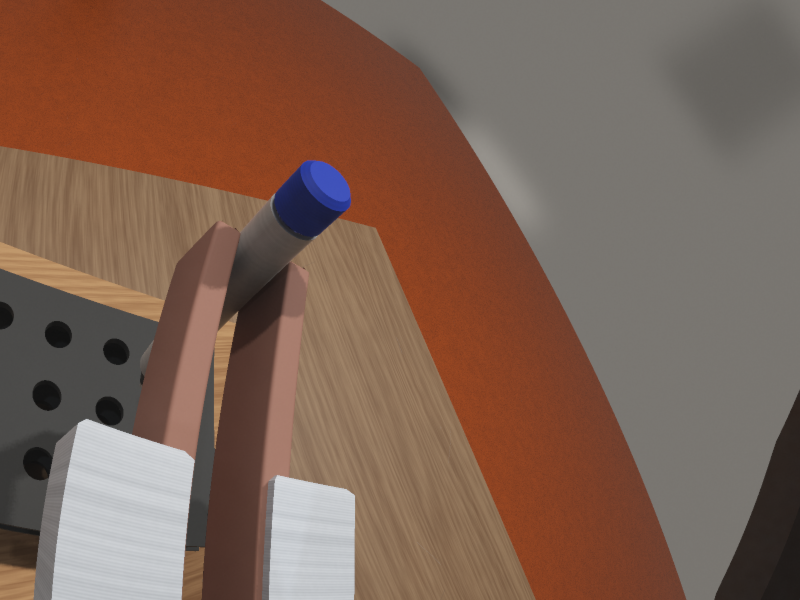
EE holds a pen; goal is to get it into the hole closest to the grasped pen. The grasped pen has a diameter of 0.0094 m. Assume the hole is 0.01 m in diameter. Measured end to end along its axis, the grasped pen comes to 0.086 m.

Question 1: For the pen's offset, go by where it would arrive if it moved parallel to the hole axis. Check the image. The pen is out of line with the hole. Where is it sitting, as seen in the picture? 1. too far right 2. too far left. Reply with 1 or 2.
1

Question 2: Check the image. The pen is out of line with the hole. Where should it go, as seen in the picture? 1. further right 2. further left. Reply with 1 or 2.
2

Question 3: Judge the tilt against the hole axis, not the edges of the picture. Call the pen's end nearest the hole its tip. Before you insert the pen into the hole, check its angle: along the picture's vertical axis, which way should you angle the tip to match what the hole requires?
Down

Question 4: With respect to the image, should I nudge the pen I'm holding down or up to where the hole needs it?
up

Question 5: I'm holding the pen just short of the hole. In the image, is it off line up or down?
down

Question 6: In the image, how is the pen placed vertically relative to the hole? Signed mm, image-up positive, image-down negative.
-1.0 mm
